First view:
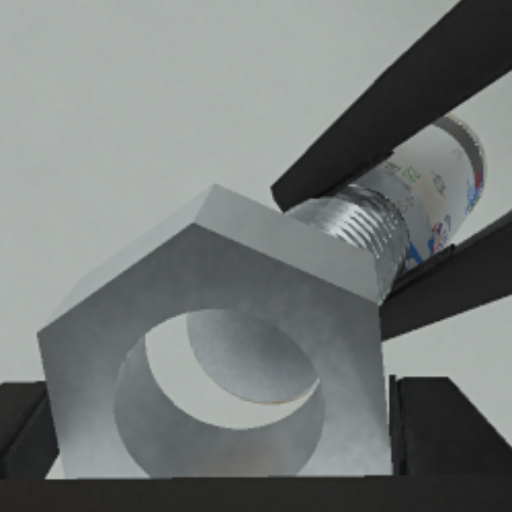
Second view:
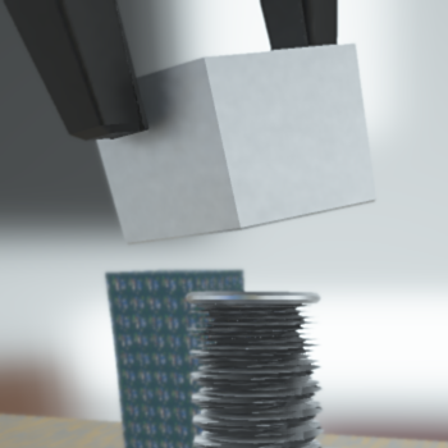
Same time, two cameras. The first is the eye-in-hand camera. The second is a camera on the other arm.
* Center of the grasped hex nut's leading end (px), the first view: (236, 345)
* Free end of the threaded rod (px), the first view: (259, 332)
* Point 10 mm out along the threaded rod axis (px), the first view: (230, 360)
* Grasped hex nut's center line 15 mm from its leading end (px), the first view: (221, 400)
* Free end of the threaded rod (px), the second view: (254, 292)
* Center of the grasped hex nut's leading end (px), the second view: (257, 218)
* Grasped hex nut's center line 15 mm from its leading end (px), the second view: (232, 95)
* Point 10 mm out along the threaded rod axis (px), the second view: (252, 218)
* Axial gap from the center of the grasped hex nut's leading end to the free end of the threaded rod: 10 mm
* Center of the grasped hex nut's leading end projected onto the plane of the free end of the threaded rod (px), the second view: (259, 292)
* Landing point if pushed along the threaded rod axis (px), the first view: (265, 318)

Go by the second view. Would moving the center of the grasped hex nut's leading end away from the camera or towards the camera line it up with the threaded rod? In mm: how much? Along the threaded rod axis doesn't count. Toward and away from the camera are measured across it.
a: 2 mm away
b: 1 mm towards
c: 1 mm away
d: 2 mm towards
a

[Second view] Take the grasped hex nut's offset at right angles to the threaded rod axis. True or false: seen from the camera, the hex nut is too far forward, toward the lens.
True

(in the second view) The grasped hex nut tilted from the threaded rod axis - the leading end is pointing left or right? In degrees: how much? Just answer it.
Right, 11°

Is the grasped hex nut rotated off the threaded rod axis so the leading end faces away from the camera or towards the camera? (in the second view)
Away

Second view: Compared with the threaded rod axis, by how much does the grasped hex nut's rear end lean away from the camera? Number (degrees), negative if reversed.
-10
